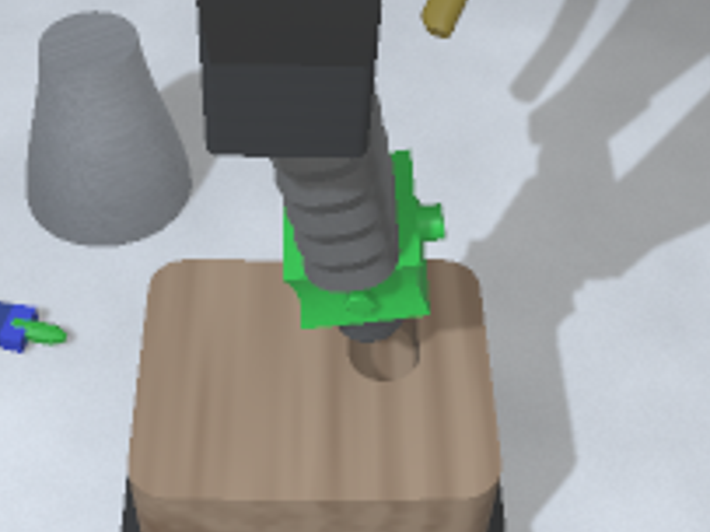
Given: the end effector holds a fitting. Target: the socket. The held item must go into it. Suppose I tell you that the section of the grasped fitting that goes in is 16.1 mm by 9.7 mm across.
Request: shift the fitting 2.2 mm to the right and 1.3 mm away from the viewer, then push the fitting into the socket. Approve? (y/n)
No. Swing the fitting's upper end 10° to the right and 8° away from the viewer, pivoting on its leading end. Then make that move, and slide it straight in.
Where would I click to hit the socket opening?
(383, 335)
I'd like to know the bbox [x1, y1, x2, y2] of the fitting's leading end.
[336, 249, 405, 342]
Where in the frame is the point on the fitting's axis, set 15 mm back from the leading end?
(353, 229)
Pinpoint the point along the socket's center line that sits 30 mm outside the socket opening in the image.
(394, 185)
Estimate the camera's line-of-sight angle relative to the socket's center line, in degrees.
39
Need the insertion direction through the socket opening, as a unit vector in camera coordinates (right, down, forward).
[0.02, 0.78, 0.63]
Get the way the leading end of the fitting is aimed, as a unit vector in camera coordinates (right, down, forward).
[0.20, 0.69, 0.70]
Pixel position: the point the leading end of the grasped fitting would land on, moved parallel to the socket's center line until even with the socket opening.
(367, 341)
